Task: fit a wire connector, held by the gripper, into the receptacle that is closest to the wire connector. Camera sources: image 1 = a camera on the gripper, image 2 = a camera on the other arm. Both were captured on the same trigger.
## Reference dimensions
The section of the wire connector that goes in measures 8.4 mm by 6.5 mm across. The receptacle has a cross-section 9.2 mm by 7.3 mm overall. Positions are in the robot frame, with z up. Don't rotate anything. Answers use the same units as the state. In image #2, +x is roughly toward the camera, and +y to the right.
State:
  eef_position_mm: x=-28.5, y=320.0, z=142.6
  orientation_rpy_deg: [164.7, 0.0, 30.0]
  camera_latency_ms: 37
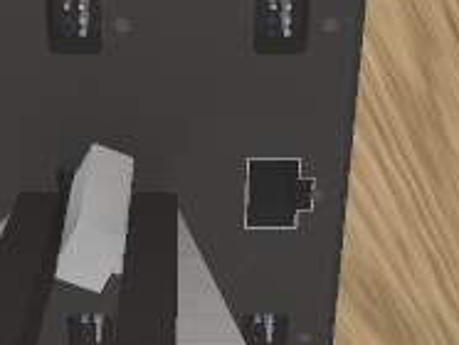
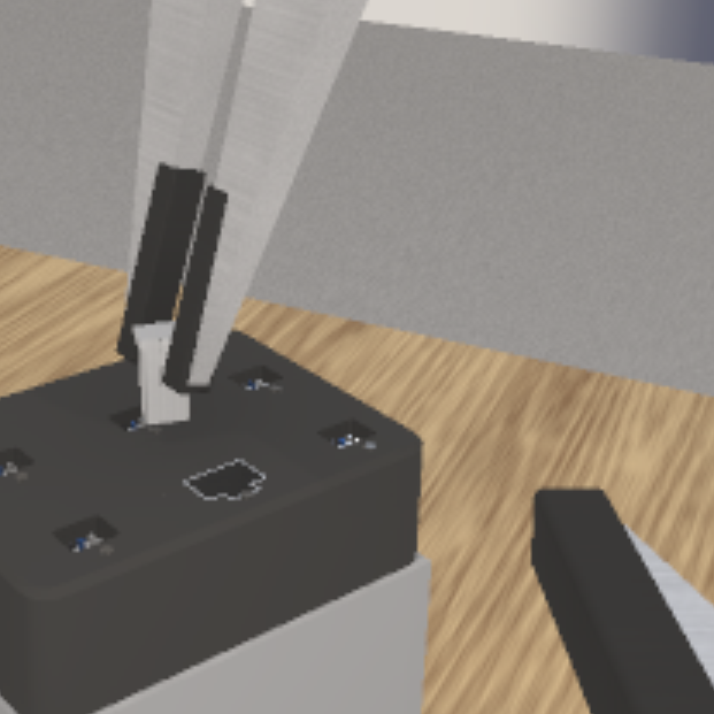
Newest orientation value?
[164.7, 0.0, 30.0]
